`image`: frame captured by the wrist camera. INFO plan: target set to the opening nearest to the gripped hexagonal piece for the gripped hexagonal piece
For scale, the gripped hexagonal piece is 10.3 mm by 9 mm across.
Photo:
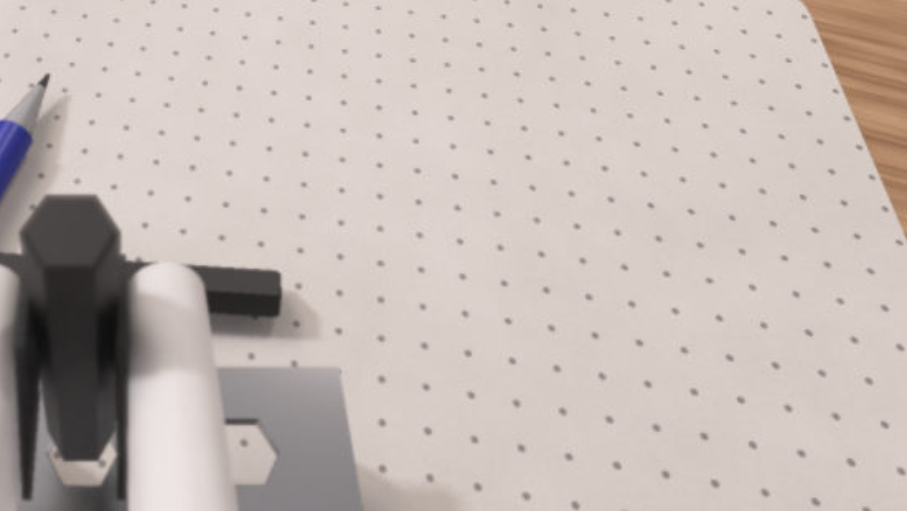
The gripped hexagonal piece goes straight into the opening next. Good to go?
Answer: Yes. It's lined up and straight, so push it straight in.
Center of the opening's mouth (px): (82, 451)
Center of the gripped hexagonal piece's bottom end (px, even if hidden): (81, 431)
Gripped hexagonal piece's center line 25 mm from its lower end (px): (77, 367)
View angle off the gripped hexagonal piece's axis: 18 degrees
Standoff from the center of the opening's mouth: 9.5 mm
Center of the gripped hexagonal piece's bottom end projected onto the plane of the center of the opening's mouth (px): (82, 451)
